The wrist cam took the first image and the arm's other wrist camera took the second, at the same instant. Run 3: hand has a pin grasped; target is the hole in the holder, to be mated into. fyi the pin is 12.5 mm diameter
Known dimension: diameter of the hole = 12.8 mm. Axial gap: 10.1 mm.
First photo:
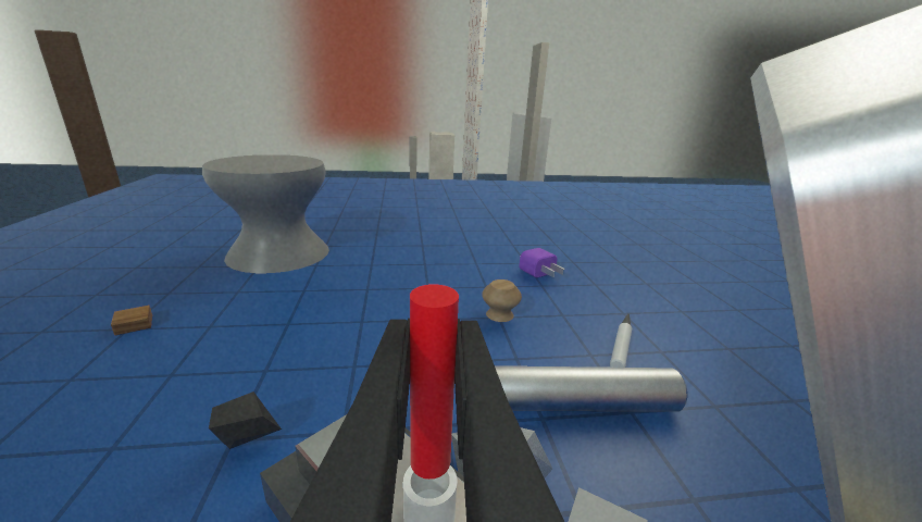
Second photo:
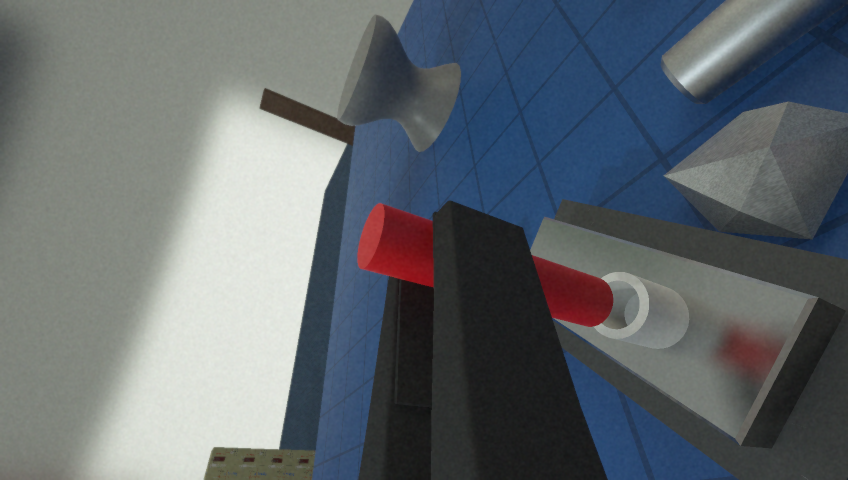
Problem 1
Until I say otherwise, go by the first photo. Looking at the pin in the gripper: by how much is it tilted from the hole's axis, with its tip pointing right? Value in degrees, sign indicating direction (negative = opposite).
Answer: 0.0
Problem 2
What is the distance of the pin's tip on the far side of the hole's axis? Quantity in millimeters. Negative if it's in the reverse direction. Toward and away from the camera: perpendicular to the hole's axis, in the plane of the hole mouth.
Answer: -1.4
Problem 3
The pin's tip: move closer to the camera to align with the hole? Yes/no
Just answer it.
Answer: no
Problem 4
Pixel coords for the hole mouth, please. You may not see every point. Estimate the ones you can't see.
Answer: (430, 480)
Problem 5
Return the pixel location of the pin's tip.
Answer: (430, 461)
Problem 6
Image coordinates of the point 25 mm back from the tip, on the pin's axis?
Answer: (431, 398)
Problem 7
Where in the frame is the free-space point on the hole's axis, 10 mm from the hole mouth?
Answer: (430, 458)
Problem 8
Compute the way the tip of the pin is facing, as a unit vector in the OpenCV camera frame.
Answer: [-0.05, 0.92, 0.39]
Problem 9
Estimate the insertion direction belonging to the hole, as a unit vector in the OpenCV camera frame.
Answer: [-0.05, 0.92, 0.39]
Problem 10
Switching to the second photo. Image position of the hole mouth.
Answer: (615, 304)
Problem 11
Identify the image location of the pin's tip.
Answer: (590, 301)
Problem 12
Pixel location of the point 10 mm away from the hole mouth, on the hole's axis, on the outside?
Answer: (589, 296)
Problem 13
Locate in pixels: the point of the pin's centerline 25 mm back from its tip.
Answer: (512, 278)
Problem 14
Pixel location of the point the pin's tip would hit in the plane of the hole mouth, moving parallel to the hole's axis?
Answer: (617, 309)
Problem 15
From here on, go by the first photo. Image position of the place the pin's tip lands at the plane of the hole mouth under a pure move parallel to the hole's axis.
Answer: (429, 484)
